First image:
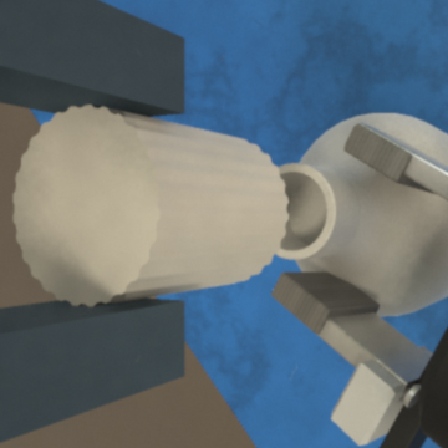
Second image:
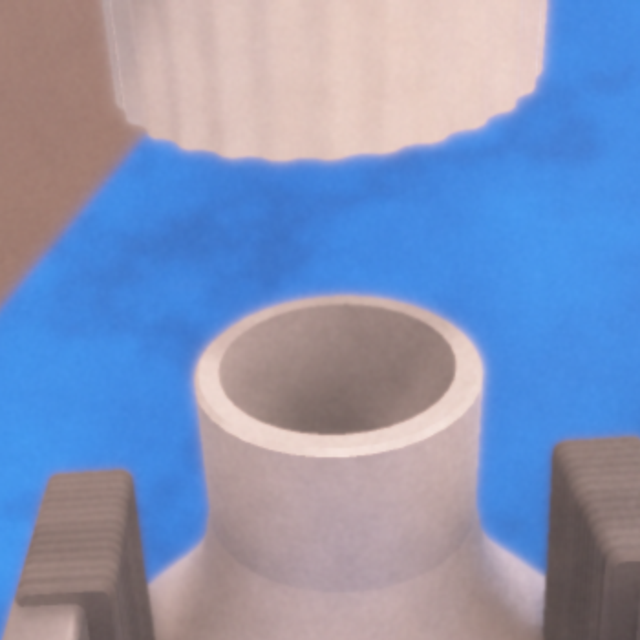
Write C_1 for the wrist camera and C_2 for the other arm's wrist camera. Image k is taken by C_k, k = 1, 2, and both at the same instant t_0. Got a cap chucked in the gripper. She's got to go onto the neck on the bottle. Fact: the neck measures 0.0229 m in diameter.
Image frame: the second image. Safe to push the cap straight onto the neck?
Yes. It's lined up and straight, so slide it straight on.
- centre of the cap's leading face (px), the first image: [225, 210]
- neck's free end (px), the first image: [291, 211]
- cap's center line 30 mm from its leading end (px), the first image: [88, 205]
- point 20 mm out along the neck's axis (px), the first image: [238, 209]
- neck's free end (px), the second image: [335, 364]
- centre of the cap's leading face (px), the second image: [323, 71]
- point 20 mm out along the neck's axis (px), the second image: [327, 126]
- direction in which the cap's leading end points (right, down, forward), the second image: [0.11, 0.80, 0.60]
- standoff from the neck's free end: 24.1 mm
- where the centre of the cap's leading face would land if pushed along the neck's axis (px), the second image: [333, 367]
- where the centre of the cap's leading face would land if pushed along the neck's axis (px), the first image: [292, 212]
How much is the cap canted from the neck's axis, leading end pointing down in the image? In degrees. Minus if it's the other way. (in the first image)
0
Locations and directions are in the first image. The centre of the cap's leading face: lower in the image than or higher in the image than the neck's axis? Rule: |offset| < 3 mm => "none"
none
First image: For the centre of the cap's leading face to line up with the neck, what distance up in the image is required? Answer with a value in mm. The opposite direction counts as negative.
0.3
